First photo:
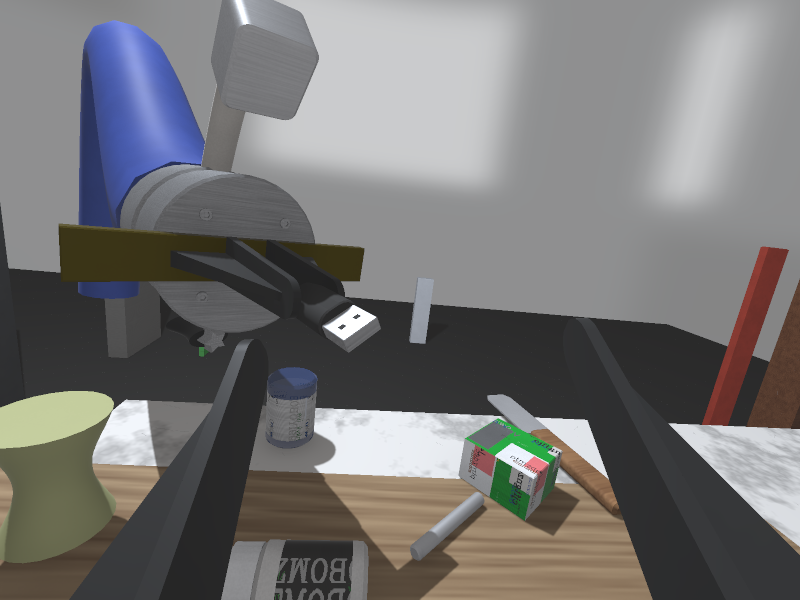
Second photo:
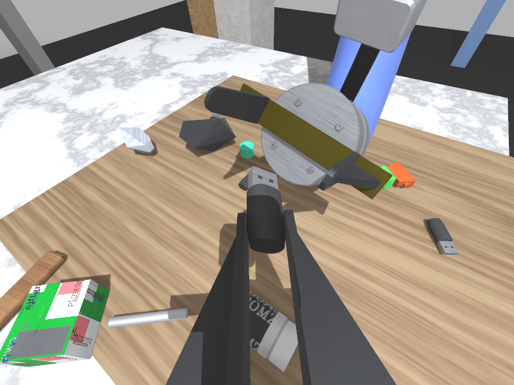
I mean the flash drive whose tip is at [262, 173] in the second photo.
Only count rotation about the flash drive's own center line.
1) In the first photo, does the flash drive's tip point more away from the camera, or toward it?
toward
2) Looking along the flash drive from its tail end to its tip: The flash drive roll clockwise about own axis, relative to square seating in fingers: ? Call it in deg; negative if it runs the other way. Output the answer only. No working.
31
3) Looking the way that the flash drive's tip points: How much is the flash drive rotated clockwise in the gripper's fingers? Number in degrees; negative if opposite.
31
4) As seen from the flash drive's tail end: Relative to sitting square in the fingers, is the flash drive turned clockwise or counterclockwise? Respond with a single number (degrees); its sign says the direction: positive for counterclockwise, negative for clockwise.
-31
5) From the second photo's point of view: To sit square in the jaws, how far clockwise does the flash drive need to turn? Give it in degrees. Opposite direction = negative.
-31
